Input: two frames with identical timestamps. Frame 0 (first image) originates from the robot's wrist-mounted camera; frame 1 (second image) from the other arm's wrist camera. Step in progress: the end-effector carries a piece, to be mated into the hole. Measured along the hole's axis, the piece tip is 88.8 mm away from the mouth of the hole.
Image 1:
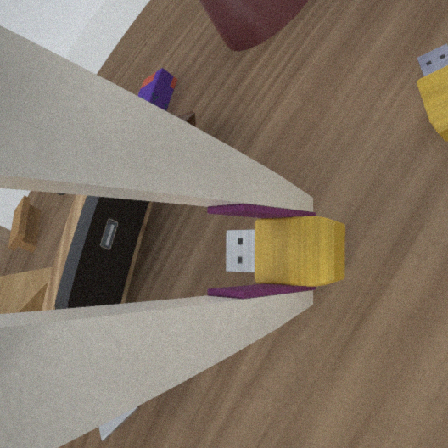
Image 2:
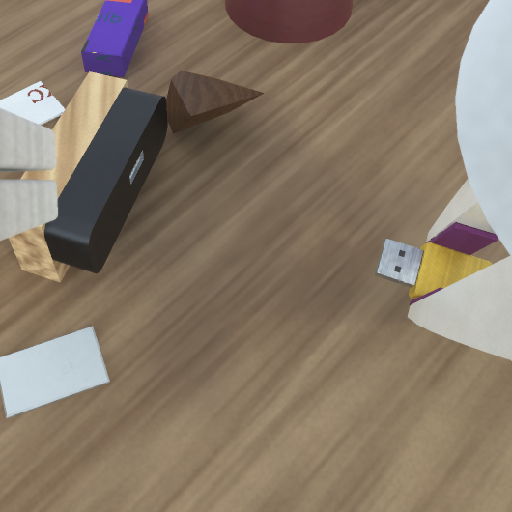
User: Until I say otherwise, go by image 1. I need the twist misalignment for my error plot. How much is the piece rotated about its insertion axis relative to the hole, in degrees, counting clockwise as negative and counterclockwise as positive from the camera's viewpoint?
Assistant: 20°

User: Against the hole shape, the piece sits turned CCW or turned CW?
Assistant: CCW

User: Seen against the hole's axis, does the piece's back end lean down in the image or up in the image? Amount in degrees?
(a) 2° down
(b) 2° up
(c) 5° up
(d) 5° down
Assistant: a

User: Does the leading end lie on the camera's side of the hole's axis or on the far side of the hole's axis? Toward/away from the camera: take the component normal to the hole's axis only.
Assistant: camera's side

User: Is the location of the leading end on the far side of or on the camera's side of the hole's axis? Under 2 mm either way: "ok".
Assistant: camera's side

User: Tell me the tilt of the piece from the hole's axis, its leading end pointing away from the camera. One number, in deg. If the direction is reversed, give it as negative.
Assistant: -6

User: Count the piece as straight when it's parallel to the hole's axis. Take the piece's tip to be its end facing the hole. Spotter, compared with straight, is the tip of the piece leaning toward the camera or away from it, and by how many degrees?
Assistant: Toward the camera, 6°
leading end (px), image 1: (230, 250)
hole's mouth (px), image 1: (109, 234)
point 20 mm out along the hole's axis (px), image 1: (130, 231)
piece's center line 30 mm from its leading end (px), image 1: (316, 251)
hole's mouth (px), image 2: (136, 167)
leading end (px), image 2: (380, 256)
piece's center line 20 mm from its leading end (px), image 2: (443, 277)
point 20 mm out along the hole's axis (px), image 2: (187, 180)
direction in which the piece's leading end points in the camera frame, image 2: [-0.93, -0.31, 0.17]
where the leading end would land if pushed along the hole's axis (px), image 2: (125, 186)
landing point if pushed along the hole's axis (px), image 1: (99, 256)

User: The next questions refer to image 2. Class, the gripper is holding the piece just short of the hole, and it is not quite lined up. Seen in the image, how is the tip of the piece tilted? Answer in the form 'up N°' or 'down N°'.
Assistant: up 3°

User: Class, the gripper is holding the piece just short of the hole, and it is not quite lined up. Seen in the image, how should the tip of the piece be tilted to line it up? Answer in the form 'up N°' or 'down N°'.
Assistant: down 3°

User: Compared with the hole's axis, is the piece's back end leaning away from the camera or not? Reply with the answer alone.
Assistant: yes

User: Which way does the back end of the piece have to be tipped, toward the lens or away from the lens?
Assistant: Toward the lens
